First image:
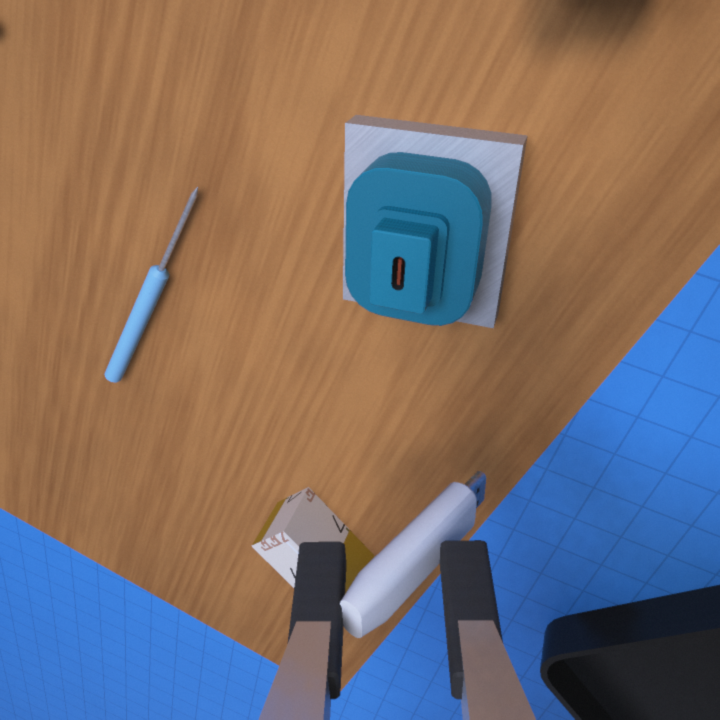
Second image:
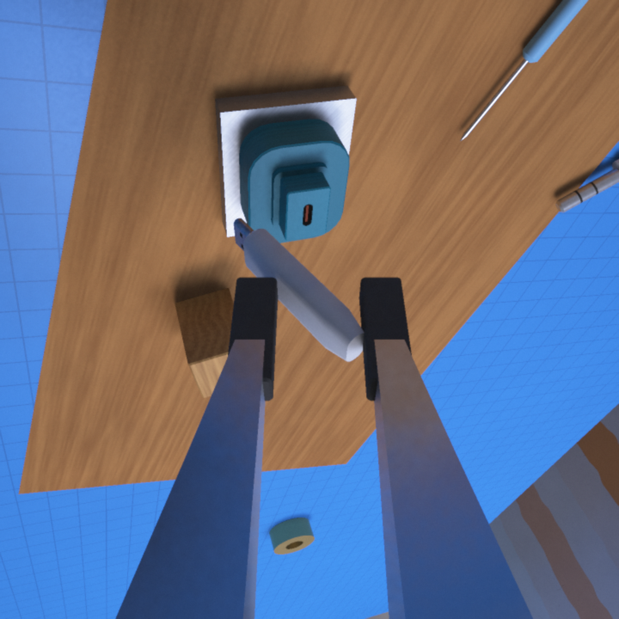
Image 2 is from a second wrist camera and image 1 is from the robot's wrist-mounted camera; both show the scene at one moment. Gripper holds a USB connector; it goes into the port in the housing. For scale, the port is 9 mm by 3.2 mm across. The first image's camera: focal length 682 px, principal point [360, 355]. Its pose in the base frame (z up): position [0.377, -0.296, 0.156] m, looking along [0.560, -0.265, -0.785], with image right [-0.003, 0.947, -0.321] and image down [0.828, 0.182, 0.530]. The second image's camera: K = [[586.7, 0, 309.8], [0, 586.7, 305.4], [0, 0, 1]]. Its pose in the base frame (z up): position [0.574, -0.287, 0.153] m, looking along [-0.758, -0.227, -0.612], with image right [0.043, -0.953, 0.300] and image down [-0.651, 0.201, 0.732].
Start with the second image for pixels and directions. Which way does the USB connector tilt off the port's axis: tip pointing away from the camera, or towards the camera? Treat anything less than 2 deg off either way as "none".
Towards

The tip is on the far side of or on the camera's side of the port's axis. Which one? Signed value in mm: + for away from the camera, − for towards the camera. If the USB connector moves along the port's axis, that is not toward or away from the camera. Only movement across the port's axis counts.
-36.1

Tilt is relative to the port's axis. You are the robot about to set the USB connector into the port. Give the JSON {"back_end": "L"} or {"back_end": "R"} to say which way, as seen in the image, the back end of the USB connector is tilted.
{"back_end": "R"}

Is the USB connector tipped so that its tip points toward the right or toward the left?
Its tip points toward the left.

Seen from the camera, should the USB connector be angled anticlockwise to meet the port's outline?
No

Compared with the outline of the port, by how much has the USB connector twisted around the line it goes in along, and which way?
Anticlockwise, 4°.

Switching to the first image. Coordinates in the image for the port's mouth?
[398, 273]

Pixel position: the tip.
[480, 485]

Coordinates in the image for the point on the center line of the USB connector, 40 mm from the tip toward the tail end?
[359, 610]

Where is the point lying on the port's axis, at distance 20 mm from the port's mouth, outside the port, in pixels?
[372, 314]

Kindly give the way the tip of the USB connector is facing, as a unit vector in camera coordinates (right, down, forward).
[0.64, -0.42, 0.65]

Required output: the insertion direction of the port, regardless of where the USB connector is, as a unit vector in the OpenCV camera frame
[0.32, -0.53, 0.79]

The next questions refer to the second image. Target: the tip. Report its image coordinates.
[238, 230]

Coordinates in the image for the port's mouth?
[307, 215]

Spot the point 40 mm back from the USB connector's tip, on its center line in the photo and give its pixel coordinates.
[348, 340]

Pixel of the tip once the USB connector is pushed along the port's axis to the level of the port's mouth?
[210, 150]

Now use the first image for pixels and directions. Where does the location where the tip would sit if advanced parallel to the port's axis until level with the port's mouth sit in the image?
[505, 395]

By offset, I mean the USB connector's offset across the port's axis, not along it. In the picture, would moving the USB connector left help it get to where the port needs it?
Yes
